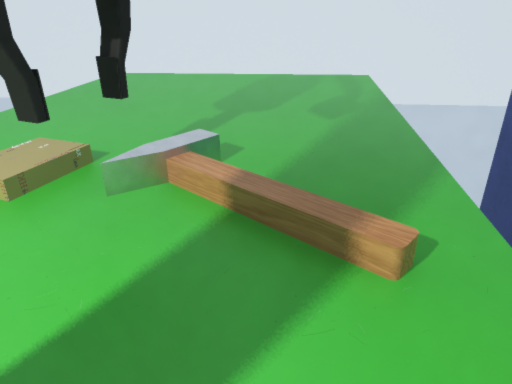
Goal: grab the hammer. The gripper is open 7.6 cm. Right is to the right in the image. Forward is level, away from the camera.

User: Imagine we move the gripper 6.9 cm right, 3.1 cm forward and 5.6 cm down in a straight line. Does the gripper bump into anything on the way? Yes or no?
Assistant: Yes
